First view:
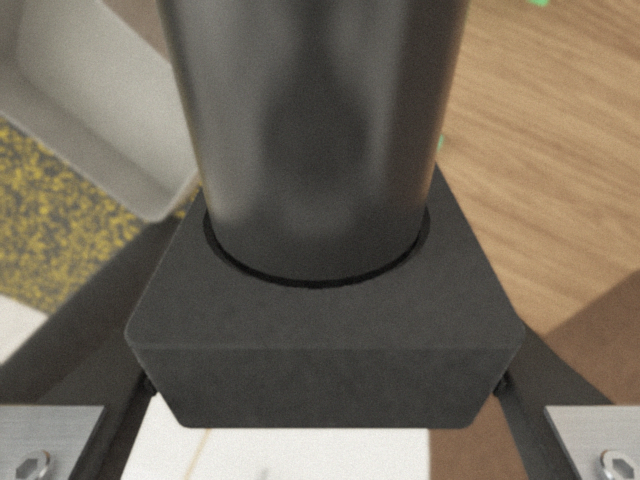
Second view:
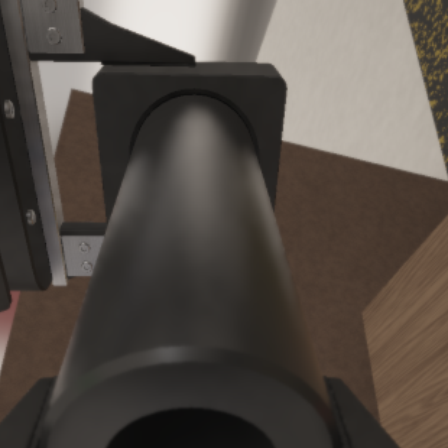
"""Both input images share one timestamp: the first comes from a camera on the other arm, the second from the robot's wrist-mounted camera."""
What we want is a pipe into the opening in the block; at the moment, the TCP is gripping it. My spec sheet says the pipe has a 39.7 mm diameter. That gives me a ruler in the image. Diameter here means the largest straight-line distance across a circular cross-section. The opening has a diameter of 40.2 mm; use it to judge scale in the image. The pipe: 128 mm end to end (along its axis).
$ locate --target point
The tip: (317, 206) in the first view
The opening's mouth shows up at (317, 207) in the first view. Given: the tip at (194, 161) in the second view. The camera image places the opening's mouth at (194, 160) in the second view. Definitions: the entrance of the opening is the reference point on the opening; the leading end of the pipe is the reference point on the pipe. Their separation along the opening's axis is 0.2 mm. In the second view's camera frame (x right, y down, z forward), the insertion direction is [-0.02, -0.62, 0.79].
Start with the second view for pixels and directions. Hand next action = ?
It's lined up and straight, so guide it straight in.
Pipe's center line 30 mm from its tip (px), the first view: (314, 26)
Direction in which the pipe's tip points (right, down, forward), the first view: [0.00, 0.76, 0.65]
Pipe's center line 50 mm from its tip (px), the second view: (193, 224)
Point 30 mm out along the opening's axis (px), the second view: (194, 194)
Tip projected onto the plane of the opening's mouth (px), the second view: (194, 160)
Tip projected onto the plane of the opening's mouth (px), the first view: (317, 207)
